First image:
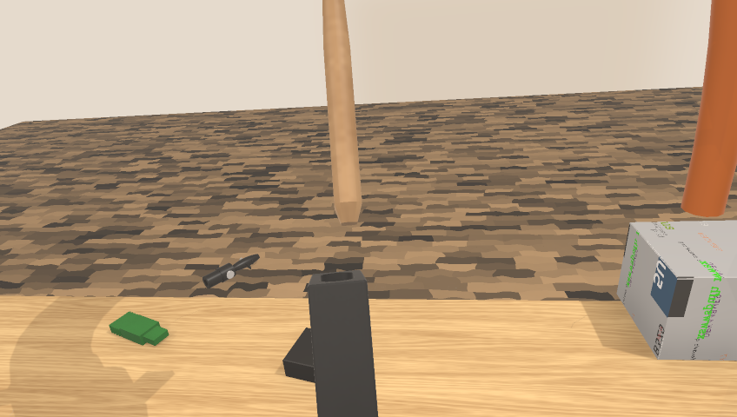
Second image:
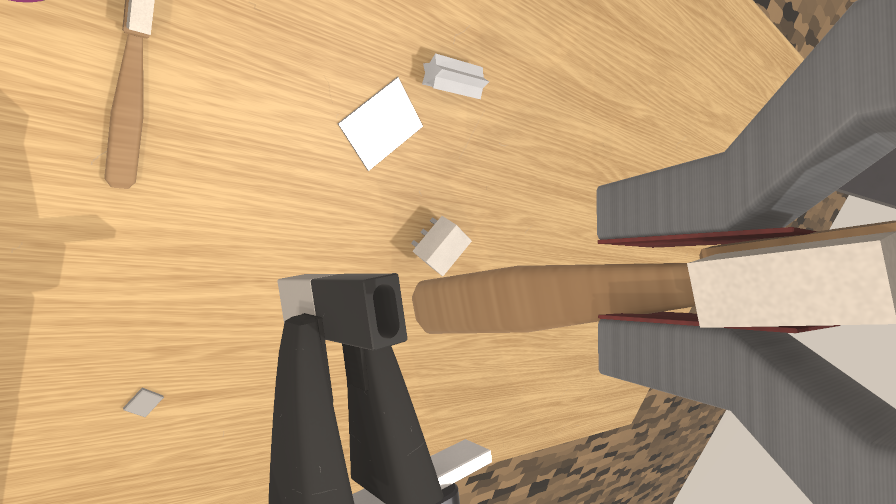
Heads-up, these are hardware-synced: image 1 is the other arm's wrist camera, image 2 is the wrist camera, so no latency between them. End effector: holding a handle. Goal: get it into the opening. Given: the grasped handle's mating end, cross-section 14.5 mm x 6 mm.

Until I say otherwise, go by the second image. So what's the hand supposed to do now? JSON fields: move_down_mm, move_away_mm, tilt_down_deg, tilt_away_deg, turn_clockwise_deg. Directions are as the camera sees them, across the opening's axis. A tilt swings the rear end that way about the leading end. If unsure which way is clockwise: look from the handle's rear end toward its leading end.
{"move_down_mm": 1.8, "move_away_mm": -3.3, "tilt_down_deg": 5, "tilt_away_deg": 1, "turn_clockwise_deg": 0}
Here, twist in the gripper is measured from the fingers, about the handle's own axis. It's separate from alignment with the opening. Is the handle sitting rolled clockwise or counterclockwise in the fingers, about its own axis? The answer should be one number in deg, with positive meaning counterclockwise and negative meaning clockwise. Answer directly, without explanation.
+10
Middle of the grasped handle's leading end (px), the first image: (349, 223)
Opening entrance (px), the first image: (336, 276)
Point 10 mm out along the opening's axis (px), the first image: (333, 231)
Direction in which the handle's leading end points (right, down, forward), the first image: [0.08, 0.99, -0.12]
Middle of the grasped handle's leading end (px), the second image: (419, 307)
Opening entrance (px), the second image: (386, 311)
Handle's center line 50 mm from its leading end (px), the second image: (561, 295)
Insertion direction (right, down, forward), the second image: [-0.62, 0.04, 0.79]
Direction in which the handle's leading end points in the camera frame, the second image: [-0.61, 0.13, 0.78]
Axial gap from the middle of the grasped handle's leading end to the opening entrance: 11 mm
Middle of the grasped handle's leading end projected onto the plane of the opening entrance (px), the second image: (396, 305)
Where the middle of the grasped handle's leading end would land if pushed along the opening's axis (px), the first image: (353, 274)
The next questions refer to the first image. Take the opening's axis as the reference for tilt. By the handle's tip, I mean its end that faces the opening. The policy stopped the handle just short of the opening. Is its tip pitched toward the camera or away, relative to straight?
Its tip is pitched toward the camera.
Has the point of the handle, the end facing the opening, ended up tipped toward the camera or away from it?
Toward the camera
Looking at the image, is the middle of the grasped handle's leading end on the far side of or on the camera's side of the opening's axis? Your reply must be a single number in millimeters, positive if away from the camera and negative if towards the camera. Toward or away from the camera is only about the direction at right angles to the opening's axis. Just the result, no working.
+1
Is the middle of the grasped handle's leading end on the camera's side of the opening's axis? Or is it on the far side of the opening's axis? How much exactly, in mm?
Far side, 1 mm
